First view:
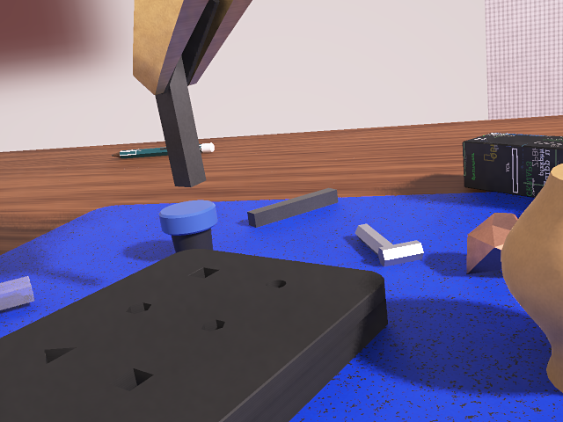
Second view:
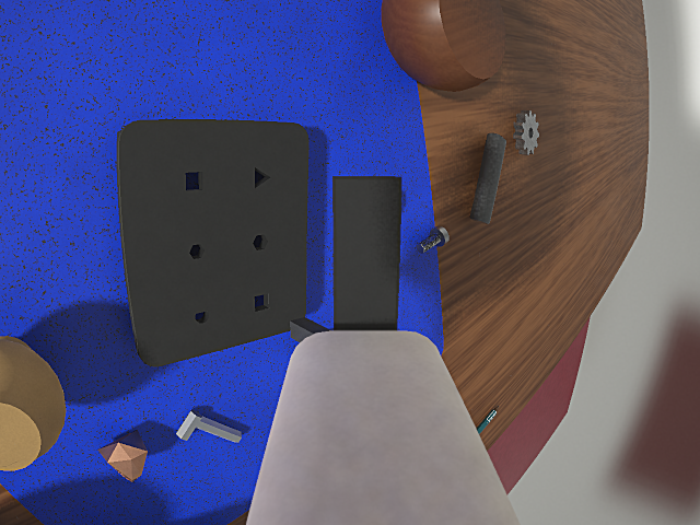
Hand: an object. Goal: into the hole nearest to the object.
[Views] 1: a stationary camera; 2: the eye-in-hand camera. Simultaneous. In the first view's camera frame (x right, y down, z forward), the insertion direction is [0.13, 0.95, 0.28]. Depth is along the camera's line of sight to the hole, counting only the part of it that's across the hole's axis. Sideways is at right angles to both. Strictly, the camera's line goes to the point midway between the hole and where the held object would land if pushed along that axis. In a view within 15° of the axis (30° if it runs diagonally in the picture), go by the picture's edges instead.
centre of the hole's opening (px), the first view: (203, 272)
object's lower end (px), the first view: (190, 183)
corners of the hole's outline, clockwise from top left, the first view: (188, 275), (203, 267), (219, 269), (204, 278)
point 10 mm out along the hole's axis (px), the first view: (199, 246)
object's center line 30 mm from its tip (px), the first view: (172, 97)
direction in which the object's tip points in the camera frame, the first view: [0.15, 0.93, 0.33]
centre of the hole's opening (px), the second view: (262, 302)
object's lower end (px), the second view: (297, 327)
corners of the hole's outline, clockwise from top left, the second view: (254, 296), (268, 293), (269, 308), (255, 311)
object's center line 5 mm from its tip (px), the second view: (304, 330)
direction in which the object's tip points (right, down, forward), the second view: [-0.64, -0.18, 0.75]
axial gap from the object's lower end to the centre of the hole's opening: 33.4 mm
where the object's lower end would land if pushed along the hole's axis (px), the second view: (260, 304)
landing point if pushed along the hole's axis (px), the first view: (206, 272)

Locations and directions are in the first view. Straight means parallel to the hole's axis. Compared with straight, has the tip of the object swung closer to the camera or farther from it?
farther

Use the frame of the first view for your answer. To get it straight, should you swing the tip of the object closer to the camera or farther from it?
closer

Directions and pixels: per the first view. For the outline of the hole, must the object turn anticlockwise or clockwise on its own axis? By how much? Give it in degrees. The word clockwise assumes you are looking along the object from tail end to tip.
0 deg

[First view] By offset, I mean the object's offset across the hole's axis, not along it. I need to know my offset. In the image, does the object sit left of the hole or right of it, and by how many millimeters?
Right of it, 0.9 mm

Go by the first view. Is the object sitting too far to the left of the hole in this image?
No

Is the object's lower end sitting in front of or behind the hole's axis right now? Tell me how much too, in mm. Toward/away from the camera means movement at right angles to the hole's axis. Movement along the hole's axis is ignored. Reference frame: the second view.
in front, 0.2 mm
